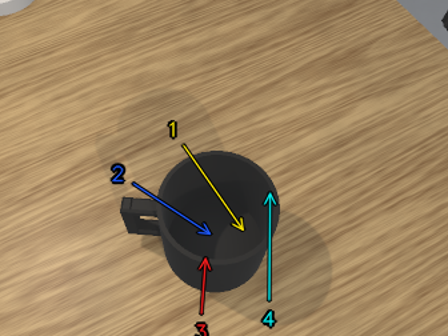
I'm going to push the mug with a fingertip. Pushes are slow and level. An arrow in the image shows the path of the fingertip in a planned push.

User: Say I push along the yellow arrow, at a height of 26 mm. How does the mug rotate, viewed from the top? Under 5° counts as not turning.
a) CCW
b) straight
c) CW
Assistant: c
